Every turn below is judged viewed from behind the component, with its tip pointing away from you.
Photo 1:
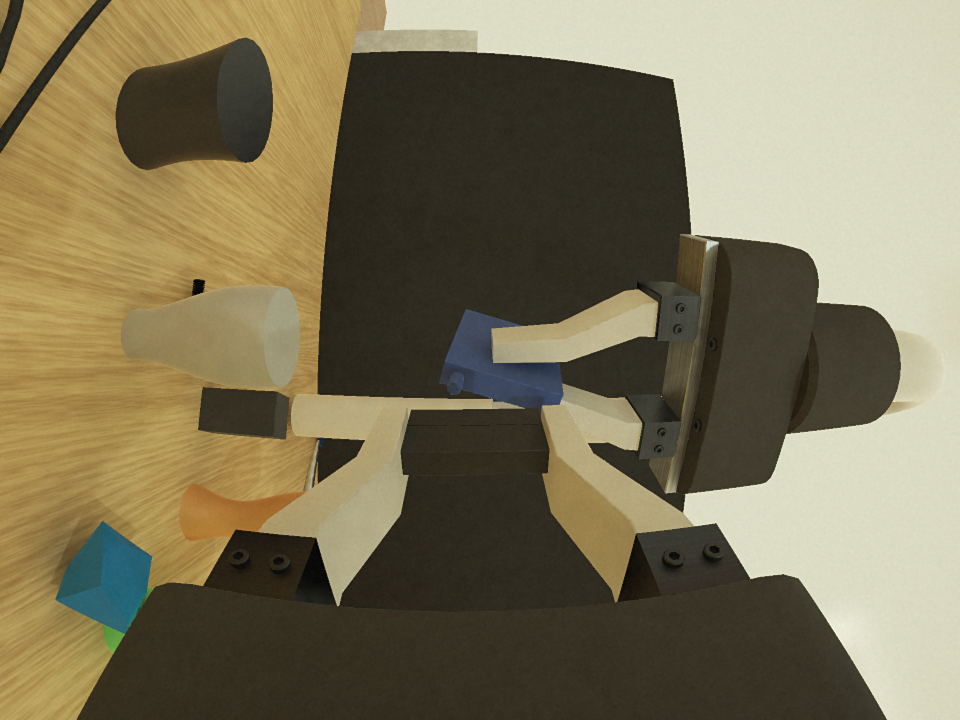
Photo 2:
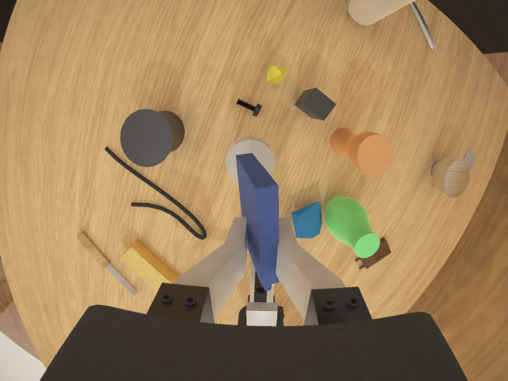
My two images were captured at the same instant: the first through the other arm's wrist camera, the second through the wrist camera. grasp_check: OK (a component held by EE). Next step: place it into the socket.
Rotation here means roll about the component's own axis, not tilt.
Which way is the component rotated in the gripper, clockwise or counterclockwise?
counterclockwise
